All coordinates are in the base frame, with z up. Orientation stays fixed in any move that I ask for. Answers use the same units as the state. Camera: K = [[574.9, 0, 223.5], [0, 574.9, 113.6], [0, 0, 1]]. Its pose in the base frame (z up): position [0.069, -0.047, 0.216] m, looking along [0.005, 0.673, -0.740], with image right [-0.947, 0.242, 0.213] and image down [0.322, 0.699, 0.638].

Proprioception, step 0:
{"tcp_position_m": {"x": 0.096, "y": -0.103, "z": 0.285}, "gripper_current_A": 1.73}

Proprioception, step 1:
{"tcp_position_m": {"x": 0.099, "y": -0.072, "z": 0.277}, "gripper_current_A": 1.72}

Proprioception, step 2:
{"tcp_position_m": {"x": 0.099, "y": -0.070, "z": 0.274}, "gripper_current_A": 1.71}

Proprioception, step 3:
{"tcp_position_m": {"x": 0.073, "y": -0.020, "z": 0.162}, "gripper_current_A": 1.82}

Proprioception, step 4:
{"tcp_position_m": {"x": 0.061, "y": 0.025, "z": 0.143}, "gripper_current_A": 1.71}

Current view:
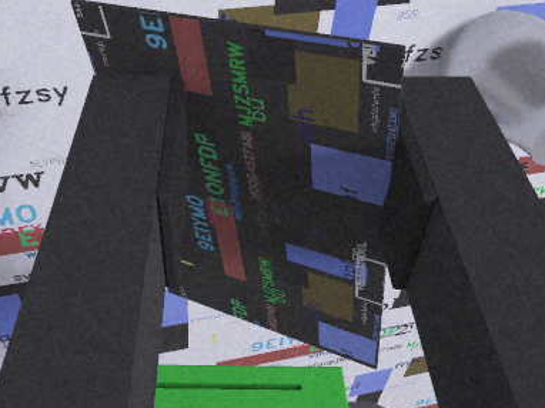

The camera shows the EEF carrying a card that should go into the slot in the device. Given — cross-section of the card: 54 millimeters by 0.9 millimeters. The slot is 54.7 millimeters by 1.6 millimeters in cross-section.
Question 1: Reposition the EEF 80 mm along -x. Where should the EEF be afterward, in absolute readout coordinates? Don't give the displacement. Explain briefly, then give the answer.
Now at {"x": 0.061, "y": 0.025, "z": 0.143}
Move by {"x": -0.080, "y": 0.000, "z": 0.000}
x: 0.061 - 0.080 = -0.019
y: 0.025 + 0.000 = 0.025
z: 0.143 + 0.000 = 0.143
Answer: {"x": -0.019, "y": 0.025, "z": 0.143}
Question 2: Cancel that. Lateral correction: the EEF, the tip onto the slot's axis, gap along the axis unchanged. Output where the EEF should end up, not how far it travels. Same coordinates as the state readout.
{"x": 0.077, "y": 0.021, "z": 0.142}
